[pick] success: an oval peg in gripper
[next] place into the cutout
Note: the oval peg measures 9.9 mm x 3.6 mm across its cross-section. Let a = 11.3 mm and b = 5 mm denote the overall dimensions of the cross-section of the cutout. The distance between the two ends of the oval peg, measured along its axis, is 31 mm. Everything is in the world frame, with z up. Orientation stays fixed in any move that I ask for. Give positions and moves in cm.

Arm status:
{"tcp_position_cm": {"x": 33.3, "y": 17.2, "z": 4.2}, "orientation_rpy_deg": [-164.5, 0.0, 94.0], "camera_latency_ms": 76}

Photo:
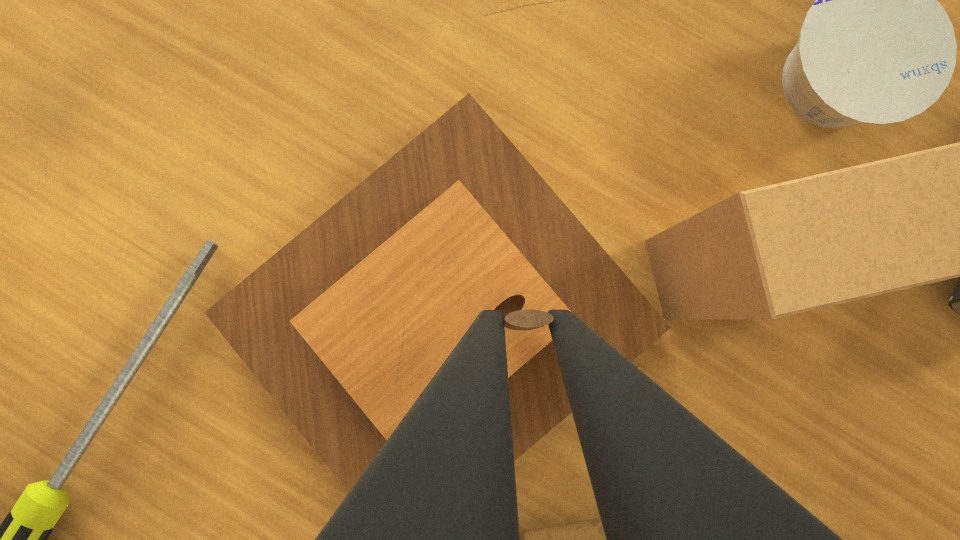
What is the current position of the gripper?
{"x": 33.3, "y": 17.2, "z": 4.2}
